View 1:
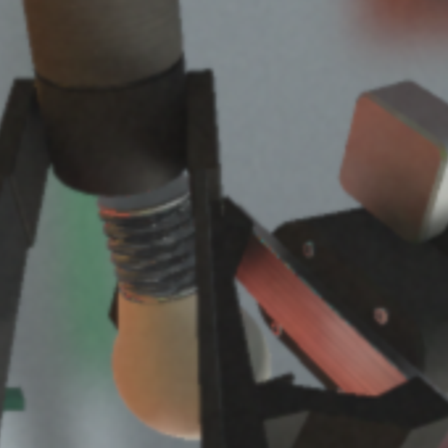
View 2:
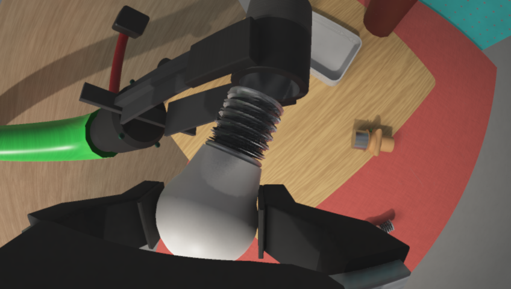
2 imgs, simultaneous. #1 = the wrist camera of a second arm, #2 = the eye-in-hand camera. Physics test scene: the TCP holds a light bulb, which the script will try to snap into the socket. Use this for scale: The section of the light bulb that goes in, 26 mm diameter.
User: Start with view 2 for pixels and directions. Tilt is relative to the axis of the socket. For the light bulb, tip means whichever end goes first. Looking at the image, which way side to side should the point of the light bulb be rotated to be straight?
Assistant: Left
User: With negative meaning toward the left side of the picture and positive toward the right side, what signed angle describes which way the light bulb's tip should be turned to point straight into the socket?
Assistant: -14°
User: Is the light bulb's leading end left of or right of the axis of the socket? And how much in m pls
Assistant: 0.004 m left
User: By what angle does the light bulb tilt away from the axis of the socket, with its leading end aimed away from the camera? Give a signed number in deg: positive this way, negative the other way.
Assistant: -1
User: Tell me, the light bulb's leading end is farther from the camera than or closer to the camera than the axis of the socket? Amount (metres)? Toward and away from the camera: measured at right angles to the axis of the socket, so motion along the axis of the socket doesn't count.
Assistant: 0.003 m closer
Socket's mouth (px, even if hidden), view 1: (122, 158)
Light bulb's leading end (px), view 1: (144, 189)
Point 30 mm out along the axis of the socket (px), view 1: (138, 252)
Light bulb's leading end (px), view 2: (257, 100)
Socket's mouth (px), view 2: (269, 87)
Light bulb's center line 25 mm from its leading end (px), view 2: (233, 154)
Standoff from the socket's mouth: 0.008 m
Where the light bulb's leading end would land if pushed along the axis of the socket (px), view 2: (259, 83)
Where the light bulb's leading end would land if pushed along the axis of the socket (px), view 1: (140, 162)
